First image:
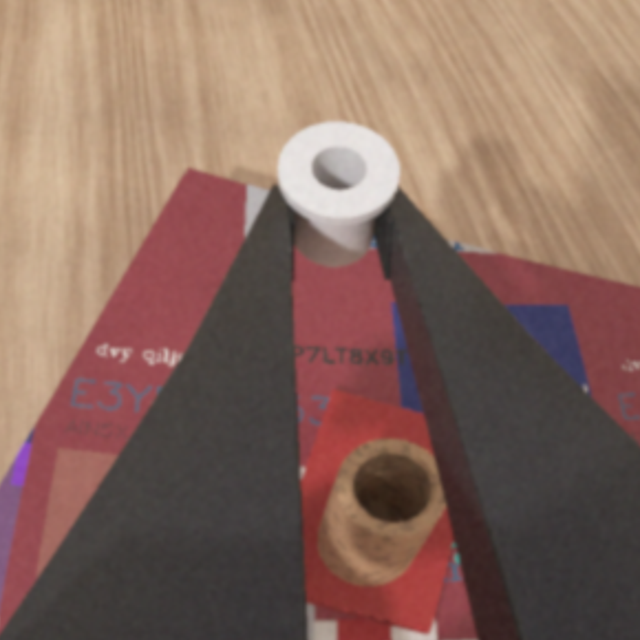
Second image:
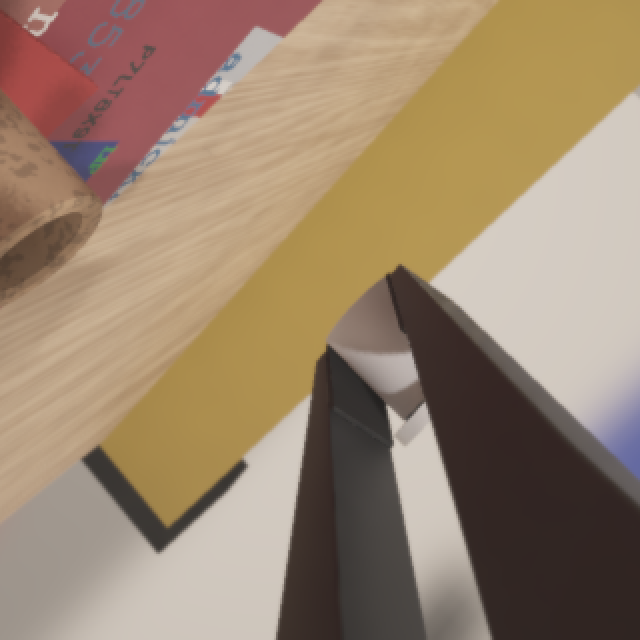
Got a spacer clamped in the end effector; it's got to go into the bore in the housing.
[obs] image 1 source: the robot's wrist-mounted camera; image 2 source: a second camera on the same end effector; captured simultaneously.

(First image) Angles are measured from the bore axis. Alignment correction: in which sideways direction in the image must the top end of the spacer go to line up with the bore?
Right

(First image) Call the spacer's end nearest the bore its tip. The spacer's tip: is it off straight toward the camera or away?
Away, by 9°.

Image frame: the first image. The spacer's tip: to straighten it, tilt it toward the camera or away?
Toward, by 9°.

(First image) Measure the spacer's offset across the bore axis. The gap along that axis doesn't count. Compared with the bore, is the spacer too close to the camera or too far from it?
Too far

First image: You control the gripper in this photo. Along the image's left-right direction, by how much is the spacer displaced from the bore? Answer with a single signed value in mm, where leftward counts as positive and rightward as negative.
+22.0 mm

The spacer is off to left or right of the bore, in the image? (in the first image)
Left

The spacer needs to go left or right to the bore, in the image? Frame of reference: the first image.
Right
